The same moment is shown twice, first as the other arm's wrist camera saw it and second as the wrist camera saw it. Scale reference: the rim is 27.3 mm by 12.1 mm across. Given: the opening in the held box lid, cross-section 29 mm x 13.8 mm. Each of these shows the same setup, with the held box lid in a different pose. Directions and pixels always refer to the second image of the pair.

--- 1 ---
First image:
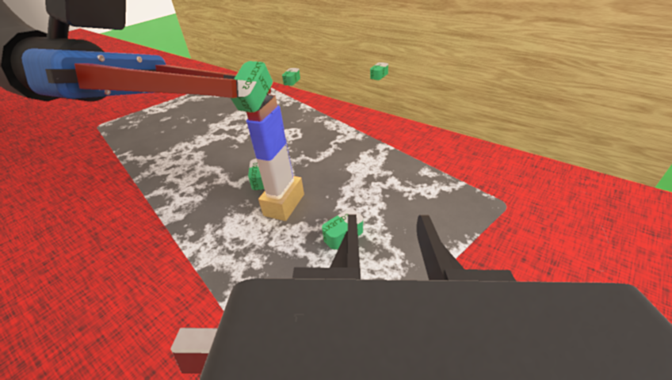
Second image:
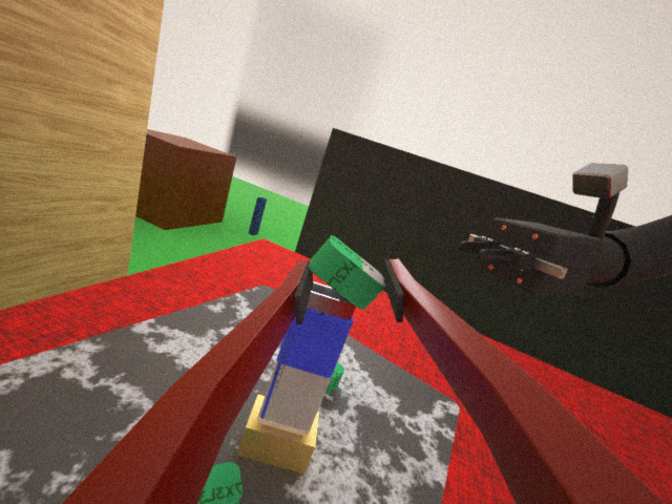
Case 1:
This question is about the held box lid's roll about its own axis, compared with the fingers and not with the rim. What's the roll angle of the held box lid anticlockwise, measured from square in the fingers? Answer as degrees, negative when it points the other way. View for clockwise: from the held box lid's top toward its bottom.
0
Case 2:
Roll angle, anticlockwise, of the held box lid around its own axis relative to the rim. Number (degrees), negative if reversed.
0
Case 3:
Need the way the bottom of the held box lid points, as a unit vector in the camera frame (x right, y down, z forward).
[-0.64, 0.73, 0.24]
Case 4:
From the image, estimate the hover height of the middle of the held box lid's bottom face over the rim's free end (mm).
6.4

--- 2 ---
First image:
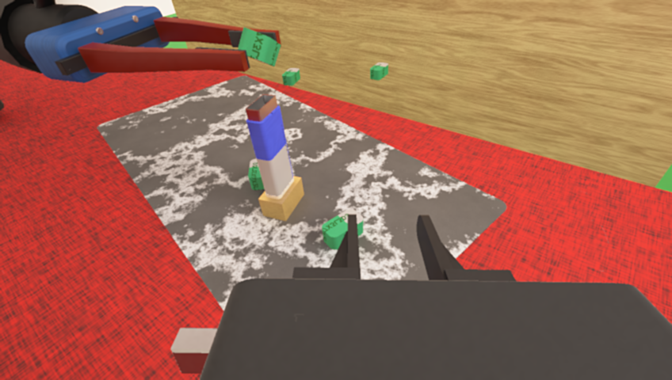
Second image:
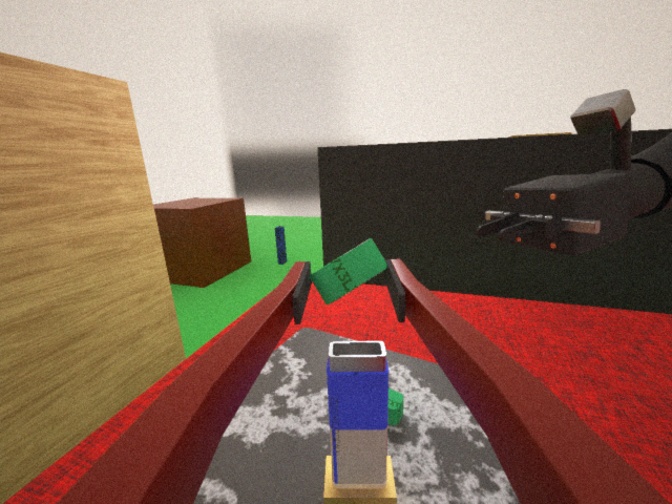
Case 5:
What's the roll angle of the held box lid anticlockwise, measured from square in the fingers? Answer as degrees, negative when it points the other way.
7
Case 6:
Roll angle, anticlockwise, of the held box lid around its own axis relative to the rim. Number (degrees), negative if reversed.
12
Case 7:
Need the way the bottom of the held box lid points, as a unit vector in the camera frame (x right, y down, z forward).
[0.52, 0.85, -0.01]
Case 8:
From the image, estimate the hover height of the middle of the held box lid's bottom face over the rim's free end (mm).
31.7

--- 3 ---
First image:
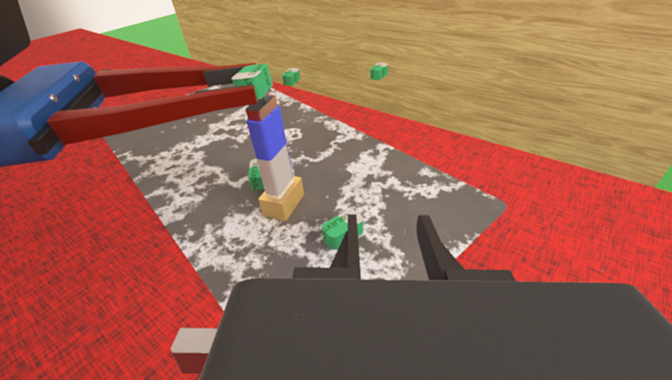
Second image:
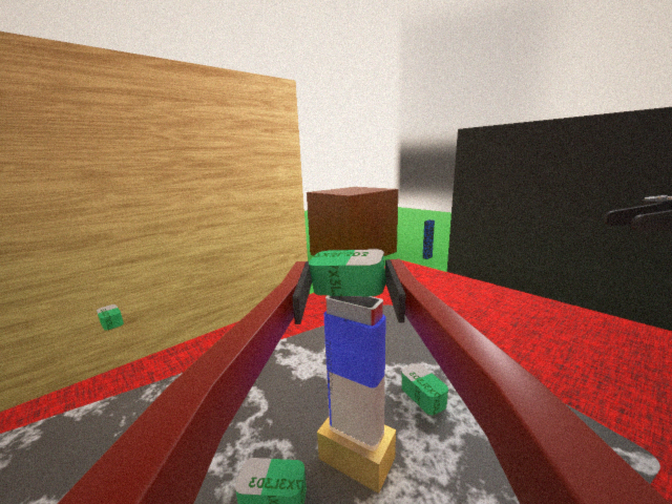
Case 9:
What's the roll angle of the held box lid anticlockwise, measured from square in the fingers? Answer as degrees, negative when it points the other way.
-15
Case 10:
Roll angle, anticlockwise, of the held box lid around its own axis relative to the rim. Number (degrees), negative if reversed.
15
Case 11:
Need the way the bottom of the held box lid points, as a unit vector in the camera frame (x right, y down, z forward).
[0.14, 0.93, 0.34]
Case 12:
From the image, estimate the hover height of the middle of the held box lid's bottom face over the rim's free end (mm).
7.1

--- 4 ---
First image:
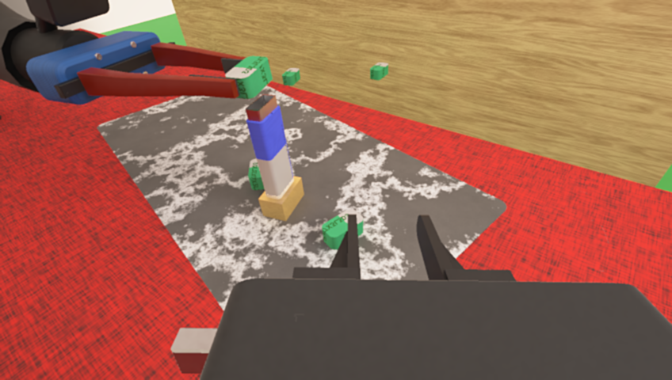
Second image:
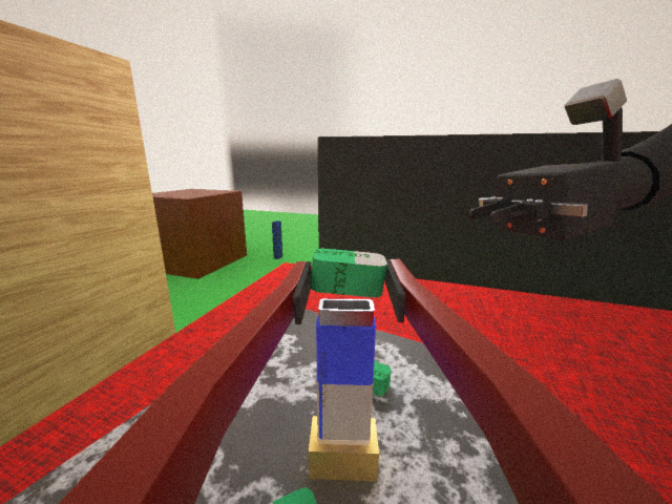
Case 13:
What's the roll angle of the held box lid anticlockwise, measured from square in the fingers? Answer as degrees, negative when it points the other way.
0
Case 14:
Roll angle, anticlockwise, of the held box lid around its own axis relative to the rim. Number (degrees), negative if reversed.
0
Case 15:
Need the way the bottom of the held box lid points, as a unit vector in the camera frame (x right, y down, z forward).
[-0.09, 0.95, 0.30]
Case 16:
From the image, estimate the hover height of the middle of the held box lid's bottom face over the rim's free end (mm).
11.3

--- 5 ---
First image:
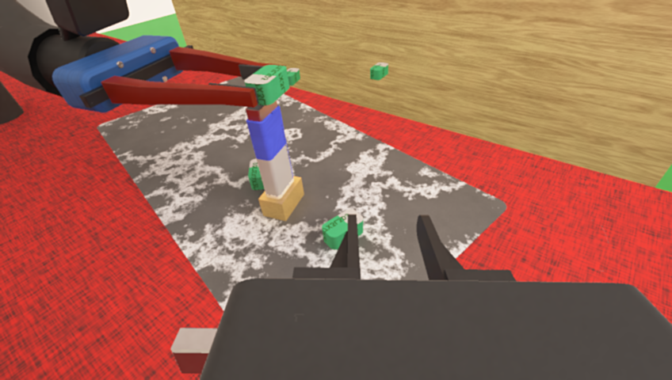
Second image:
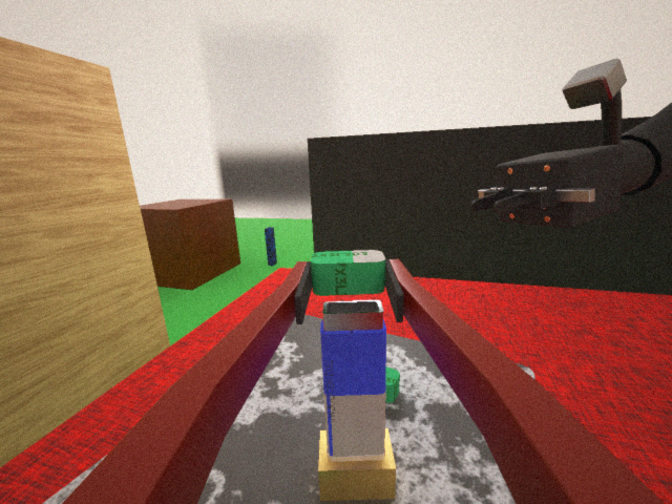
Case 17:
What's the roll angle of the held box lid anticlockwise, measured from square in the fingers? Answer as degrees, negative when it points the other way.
2
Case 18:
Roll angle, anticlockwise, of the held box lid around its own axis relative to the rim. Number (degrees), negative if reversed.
0
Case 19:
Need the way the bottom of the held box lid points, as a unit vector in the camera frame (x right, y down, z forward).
[0.04, 0.96, 0.28]
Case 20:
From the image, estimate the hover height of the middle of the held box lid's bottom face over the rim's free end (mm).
6.1
